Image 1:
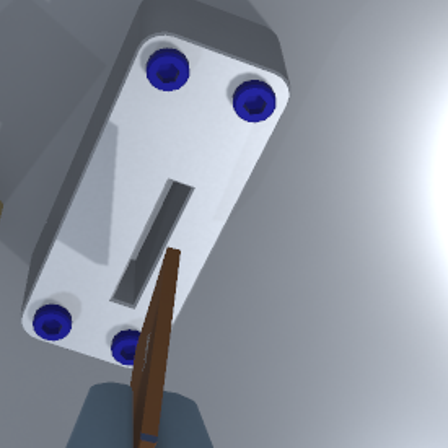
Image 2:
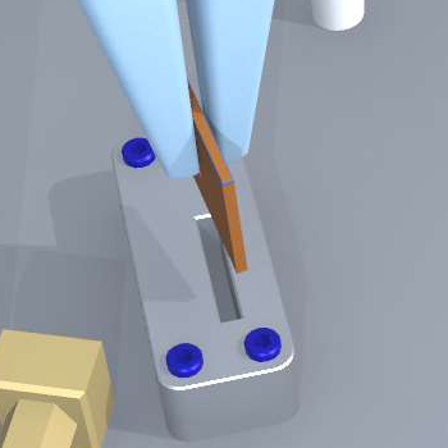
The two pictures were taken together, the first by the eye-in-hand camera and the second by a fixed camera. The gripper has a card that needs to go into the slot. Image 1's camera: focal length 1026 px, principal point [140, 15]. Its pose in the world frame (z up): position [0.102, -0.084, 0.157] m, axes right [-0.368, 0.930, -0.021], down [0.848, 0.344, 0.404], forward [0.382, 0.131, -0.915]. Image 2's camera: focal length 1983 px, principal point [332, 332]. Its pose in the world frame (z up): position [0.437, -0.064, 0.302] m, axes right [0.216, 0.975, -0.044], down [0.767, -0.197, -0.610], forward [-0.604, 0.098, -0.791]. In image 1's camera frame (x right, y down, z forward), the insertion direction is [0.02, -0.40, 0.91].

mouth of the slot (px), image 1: [150, 245]
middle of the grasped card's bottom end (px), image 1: [157, 299]
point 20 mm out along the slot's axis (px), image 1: [149, 328]
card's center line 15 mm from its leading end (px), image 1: [145, 382]
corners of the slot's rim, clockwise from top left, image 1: [169, 181], [191, 188], [133, 306], [112, 299]
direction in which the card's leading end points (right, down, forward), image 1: [0.12, -0.55, 0.83]
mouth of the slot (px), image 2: [218, 266]
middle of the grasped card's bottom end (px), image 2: [218, 219]
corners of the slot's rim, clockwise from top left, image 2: [196, 218], [215, 214], [241, 317], [220, 321]
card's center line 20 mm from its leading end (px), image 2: [208, 162]
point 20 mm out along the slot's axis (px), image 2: [208, 195]
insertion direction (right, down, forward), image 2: [0.04, 0.61, 0.79]
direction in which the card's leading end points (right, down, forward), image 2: [0.03, 0.44, 0.90]
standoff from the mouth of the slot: 1.31 cm
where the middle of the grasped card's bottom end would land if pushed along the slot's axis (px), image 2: [224, 264]
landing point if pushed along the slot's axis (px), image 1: [158, 247]
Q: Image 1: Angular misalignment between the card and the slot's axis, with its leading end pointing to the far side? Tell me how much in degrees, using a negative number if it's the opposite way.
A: -9.9
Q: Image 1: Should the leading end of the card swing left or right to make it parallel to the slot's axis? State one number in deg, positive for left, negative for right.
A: 5.9
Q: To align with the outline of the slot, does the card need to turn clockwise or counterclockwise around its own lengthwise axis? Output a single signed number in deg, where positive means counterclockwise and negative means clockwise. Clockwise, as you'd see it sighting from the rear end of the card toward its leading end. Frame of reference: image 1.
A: -9.6
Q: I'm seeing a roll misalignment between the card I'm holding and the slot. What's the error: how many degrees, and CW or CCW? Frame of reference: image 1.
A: 9.6° CCW
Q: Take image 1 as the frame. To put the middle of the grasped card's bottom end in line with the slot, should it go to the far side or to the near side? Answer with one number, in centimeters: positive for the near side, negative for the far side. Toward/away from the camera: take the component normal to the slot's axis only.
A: 0.04
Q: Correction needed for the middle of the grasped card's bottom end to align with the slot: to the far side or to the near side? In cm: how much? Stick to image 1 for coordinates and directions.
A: 0.04 cm to the near side
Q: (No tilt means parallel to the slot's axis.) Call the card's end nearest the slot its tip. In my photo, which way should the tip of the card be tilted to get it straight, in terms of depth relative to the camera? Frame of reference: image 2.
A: Toward the camera
